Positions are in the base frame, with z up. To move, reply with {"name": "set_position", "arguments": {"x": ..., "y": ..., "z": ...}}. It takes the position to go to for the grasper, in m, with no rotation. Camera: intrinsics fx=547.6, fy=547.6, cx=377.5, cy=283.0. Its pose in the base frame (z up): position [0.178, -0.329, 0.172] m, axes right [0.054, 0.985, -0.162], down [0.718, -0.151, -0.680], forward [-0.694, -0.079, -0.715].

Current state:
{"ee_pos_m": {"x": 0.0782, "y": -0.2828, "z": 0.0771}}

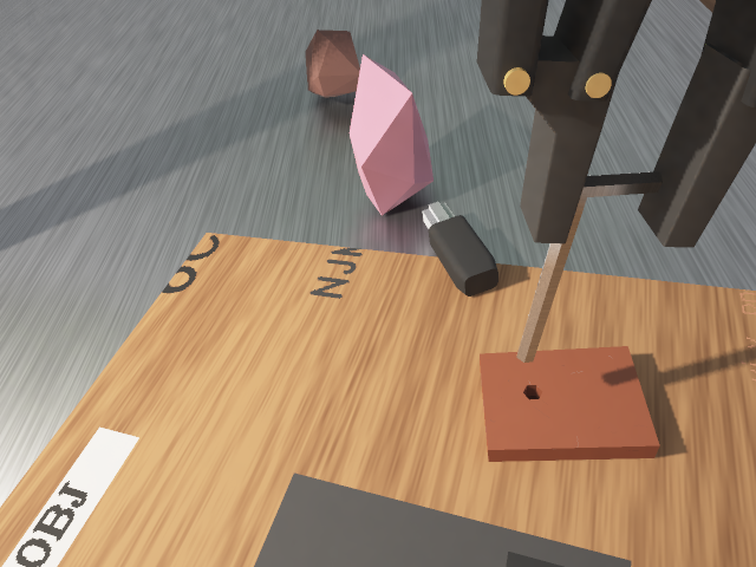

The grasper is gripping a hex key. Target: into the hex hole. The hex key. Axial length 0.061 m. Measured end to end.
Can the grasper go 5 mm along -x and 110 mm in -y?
{"name": "set_position", "arguments": {"x": 0.0732, "y": -0.3928, "z": 0.0771}}
